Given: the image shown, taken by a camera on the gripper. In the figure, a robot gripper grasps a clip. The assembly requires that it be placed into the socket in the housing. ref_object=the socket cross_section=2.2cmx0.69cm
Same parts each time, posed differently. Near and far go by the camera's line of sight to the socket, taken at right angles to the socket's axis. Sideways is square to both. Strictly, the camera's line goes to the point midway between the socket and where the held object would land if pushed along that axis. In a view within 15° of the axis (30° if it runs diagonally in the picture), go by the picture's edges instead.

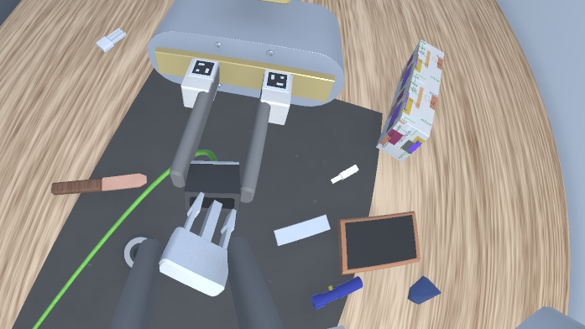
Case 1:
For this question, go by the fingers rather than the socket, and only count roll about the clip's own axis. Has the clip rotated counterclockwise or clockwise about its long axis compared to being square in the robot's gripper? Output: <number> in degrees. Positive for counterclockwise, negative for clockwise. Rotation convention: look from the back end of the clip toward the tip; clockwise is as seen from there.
-26
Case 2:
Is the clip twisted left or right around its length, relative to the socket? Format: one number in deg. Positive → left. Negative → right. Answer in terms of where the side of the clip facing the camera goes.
-26
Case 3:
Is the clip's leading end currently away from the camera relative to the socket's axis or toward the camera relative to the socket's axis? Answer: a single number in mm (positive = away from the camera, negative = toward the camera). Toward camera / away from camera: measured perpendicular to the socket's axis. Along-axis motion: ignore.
-4
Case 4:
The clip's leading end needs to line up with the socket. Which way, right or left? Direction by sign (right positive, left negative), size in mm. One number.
-2
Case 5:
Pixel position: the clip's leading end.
(215, 205)

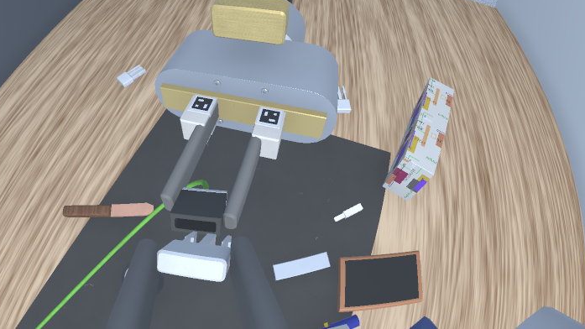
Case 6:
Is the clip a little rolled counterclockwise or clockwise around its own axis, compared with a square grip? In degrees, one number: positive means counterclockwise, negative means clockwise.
-7
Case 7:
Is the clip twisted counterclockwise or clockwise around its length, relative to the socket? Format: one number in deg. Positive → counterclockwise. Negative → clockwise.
0
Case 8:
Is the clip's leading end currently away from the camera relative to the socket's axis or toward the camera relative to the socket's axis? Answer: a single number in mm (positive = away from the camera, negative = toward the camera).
-4
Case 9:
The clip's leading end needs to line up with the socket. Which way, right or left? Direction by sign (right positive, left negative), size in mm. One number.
-10
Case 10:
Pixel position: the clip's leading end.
(211, 239)

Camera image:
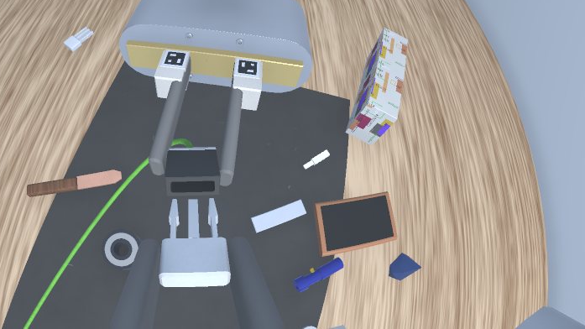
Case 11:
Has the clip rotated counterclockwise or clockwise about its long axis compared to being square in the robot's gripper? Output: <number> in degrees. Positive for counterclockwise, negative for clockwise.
0
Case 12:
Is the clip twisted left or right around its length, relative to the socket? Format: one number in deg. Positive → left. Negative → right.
0
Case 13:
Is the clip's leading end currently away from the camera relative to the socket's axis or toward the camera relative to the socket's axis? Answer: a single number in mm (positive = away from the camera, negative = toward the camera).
0
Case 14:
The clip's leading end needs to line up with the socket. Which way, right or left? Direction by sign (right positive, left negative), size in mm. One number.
0
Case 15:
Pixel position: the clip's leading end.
(193, 203)

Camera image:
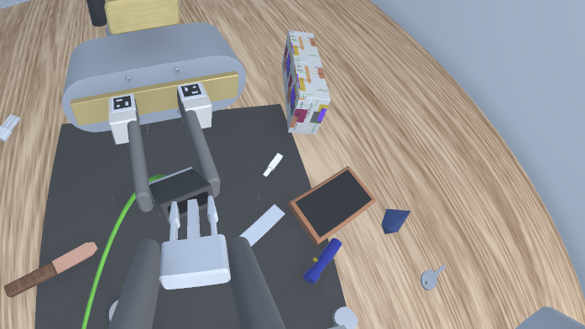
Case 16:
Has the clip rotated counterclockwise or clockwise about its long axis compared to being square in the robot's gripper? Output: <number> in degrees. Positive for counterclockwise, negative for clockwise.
10
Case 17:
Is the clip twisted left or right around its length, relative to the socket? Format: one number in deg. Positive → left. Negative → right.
-1
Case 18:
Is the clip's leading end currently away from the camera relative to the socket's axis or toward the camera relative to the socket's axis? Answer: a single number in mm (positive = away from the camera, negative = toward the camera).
-5
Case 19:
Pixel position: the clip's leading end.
(193, 203)

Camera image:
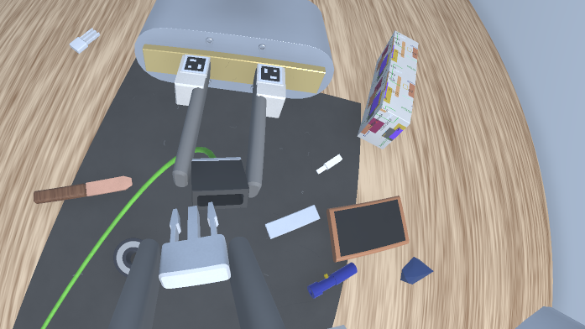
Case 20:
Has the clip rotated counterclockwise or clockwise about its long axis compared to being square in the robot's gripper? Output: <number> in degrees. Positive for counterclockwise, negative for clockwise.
12
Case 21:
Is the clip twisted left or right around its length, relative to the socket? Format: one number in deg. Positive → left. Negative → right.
12
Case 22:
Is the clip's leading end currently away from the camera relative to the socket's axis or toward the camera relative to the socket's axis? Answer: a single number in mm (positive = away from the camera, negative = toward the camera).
2
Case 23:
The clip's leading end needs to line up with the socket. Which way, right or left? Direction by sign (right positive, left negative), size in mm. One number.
13
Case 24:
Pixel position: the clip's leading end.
(193, 210)

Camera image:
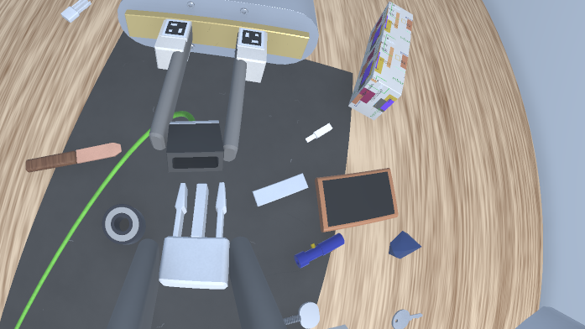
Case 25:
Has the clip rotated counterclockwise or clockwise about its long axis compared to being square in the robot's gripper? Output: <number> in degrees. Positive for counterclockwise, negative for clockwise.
10
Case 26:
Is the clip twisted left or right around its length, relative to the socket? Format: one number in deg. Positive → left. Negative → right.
9
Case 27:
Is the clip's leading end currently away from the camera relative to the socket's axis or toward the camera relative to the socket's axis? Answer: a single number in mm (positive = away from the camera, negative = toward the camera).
0
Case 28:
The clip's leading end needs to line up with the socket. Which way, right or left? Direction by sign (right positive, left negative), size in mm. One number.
-3
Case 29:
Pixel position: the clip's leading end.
(203, 186)

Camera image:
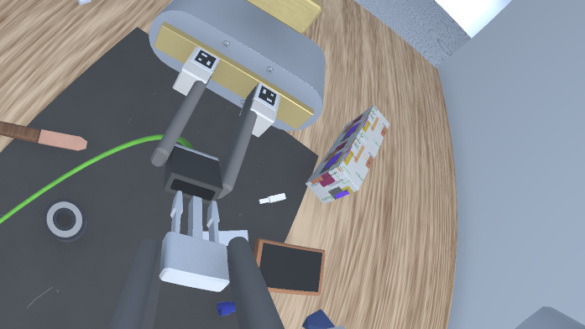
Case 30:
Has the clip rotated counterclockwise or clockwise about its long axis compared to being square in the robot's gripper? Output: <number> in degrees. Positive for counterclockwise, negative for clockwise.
-23
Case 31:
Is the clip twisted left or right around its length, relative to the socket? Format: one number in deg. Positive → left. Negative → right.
1
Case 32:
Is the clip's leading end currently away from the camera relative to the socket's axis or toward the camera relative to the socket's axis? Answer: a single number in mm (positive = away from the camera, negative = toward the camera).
-2
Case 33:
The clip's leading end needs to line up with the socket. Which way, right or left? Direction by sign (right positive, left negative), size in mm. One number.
-1
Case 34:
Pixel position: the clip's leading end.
(195, 200)

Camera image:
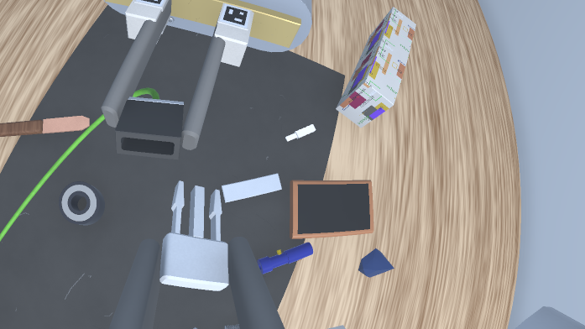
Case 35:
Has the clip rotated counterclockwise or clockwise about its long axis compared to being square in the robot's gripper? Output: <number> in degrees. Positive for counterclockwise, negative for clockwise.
-21
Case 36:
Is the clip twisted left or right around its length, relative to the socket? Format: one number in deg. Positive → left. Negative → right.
-14
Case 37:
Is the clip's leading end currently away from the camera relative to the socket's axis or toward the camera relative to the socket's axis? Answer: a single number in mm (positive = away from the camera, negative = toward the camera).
18
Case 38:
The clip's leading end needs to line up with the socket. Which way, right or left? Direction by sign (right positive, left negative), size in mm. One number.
-23
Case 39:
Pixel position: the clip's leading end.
(197, 189)
